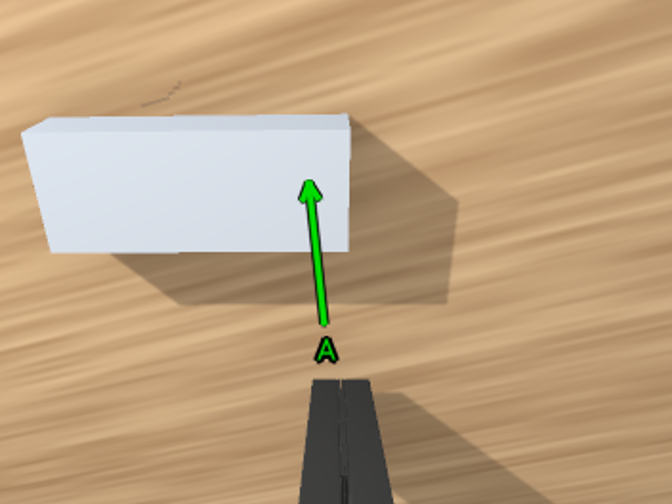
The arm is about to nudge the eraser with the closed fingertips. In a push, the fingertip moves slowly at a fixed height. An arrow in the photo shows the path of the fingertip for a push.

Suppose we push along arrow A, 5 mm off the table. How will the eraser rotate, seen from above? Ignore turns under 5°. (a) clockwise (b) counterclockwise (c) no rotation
b
